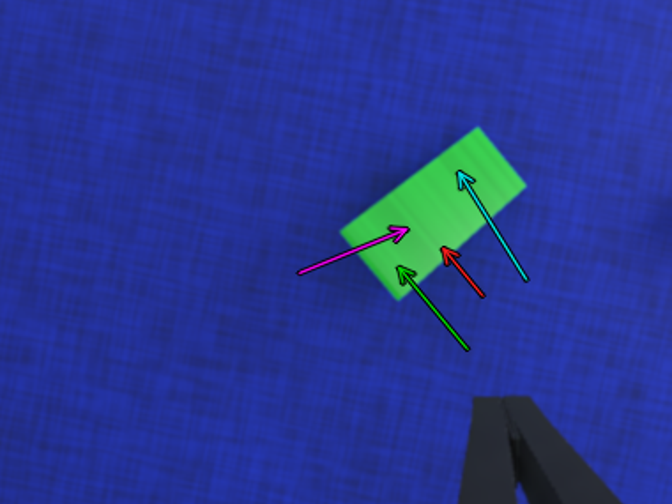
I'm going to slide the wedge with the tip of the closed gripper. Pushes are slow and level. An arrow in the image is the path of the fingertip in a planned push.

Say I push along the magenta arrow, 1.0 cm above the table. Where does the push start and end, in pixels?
From [299, 273] to [406, 229]

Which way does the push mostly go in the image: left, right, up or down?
right

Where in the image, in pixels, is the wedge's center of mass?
[421, 223]

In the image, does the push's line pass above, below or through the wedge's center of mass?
Through it

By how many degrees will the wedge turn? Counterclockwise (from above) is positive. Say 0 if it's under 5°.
0
